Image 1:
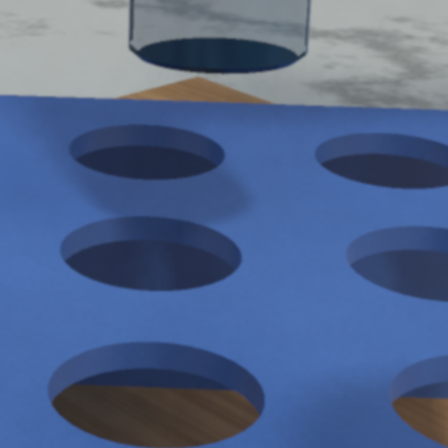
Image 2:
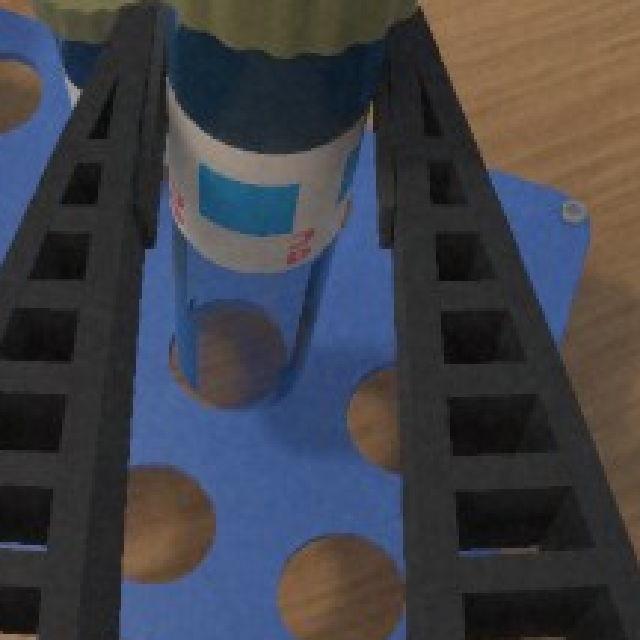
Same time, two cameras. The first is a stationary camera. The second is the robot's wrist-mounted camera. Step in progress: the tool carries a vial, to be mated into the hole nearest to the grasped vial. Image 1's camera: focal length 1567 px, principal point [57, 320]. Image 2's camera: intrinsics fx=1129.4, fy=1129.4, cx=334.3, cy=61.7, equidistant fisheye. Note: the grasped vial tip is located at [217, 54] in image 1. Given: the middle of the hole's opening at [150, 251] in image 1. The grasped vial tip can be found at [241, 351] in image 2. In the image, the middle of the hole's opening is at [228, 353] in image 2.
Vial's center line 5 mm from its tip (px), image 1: [218, 17]
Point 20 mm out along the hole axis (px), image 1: [158, 114]
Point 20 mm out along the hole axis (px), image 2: [223, 315]
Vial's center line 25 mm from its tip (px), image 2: [247, 298]
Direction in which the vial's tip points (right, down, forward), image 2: [-0.11, 0.58, 0.81]
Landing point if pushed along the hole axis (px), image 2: [246, 397]
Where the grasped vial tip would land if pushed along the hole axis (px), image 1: [204, 233]

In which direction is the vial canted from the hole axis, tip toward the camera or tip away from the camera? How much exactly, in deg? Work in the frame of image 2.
Away, 1°

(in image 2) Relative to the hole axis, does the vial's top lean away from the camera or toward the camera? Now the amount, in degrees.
Toward, 1°

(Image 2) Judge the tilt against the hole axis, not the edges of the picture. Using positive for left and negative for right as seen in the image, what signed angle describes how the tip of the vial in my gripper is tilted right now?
4°

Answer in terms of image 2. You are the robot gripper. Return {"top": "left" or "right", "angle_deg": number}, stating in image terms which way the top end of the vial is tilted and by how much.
{"top": "right", "angle_deg": 4}

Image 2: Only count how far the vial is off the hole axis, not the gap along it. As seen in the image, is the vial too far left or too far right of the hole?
Too far right

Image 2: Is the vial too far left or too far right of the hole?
right

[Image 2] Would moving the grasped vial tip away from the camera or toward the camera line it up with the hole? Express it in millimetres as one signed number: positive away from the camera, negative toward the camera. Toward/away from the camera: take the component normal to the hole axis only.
10

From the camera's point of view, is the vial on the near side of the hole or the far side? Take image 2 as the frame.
The near side.
